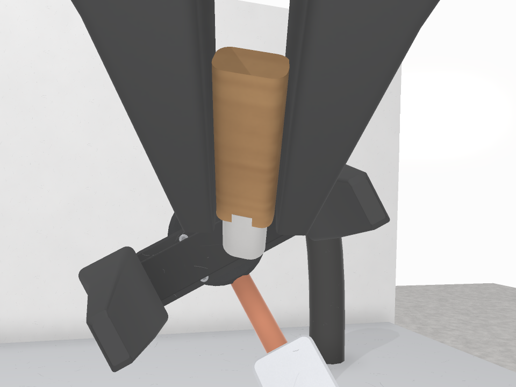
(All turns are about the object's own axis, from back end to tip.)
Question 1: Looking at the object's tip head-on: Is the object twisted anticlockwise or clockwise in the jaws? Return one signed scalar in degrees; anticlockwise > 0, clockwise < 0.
12
